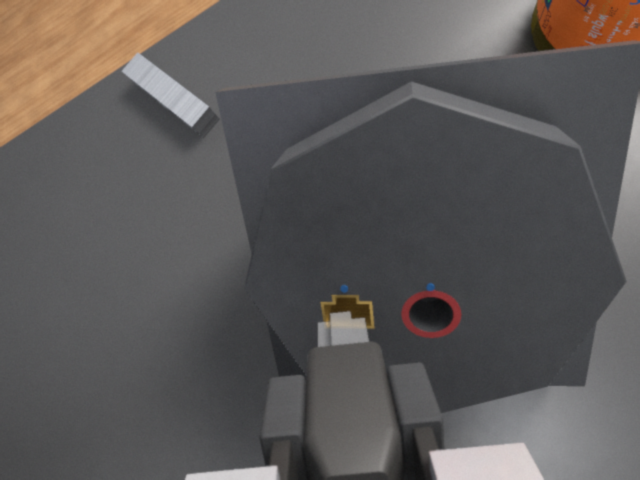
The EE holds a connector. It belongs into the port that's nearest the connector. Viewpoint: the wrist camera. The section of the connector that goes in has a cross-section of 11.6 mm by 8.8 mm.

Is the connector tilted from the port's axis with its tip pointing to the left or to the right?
left
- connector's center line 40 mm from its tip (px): (354, 461)
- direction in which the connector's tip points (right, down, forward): [0.00, -0.36, 0.93]
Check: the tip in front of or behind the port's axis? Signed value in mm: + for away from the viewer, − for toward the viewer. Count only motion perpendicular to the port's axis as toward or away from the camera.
-2
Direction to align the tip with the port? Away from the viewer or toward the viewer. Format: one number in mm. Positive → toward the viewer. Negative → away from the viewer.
-2
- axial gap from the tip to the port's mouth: 9 mm
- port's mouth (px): (347, 315)
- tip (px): (342, 331)
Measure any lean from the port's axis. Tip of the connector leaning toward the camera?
No
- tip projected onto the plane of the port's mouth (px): (346, 309)
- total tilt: 11.8°
